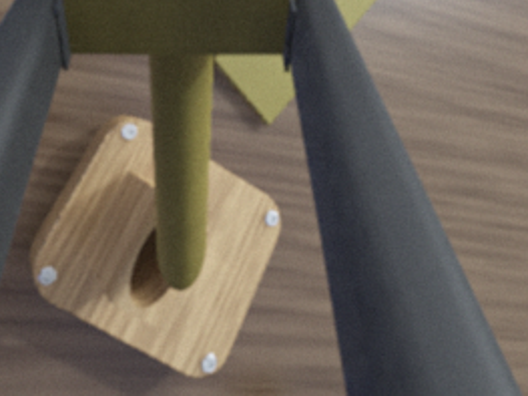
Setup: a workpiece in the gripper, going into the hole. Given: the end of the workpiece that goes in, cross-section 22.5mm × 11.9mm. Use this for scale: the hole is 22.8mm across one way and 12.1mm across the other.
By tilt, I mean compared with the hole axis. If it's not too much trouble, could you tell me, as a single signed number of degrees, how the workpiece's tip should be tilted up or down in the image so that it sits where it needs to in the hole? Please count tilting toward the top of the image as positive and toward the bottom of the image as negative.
+44.0°

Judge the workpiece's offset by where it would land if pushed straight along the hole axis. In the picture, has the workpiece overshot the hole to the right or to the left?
It has overshot to the right.

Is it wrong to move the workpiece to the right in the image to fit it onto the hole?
Yes

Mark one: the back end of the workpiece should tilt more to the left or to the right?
right

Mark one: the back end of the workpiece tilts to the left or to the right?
left

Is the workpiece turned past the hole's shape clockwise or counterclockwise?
counterclockwise

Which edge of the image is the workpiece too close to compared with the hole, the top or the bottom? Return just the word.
top

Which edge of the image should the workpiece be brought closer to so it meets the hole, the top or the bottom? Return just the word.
bottom
